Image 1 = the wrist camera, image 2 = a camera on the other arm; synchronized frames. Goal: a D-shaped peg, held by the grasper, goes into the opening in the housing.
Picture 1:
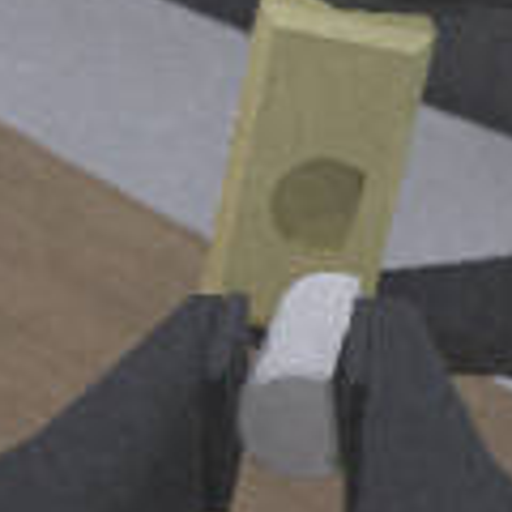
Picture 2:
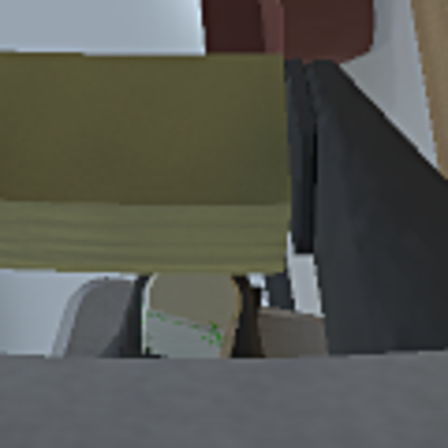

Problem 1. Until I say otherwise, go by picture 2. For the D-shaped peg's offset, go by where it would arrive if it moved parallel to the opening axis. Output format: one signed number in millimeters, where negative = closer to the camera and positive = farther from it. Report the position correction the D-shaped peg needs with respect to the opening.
2.4
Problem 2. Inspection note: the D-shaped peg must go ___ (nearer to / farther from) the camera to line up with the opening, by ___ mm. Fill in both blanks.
Farther from, 2.4 mm
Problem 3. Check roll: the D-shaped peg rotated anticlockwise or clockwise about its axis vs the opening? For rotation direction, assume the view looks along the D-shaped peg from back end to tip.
anticlockwise
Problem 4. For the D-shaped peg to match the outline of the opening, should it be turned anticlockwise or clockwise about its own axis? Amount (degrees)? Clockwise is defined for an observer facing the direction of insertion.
17 deg clockwise
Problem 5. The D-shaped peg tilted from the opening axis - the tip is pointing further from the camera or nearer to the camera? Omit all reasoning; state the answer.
nearer
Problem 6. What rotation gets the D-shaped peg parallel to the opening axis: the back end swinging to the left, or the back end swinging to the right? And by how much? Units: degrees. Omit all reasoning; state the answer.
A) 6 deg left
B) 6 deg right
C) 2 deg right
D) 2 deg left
C
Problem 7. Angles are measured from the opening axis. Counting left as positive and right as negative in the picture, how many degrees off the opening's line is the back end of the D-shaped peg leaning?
2°
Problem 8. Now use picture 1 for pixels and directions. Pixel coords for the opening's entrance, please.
[324, 209]
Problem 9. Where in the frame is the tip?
[333, 321]
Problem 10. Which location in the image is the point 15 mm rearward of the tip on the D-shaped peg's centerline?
[314, 377]
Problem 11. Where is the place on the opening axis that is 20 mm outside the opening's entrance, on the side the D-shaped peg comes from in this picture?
[326, 280]
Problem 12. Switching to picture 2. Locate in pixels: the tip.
[192, 299]
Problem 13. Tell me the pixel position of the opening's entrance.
[129, 222]
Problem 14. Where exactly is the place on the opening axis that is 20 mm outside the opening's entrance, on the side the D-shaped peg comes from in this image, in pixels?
[134, 305]
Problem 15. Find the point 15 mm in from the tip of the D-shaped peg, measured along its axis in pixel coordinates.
[187, 338]
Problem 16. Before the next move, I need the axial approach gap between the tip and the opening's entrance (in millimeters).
14.3
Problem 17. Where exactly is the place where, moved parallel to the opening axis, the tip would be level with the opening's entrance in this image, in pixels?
[192, 239]
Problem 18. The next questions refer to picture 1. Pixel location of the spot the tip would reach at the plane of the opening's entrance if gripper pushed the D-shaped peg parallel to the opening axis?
[331, 269]
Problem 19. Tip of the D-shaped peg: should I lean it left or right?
Left.
